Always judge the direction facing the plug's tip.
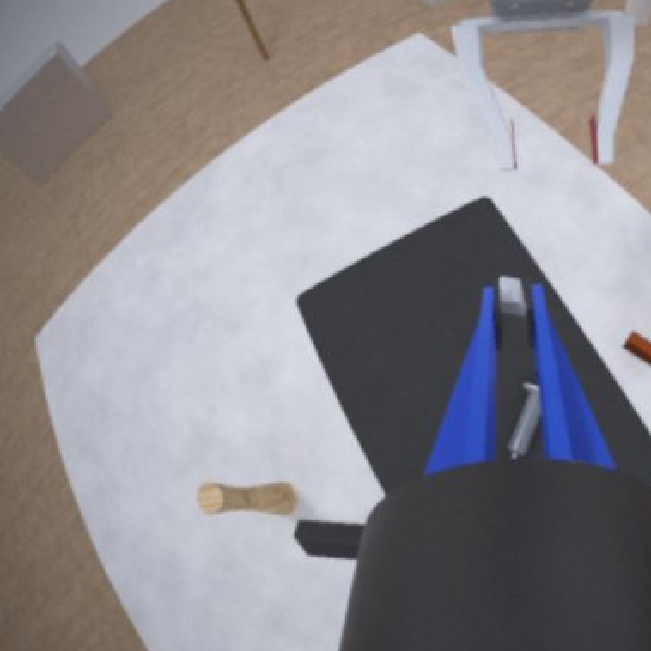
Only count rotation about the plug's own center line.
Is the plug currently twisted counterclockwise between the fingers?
yes
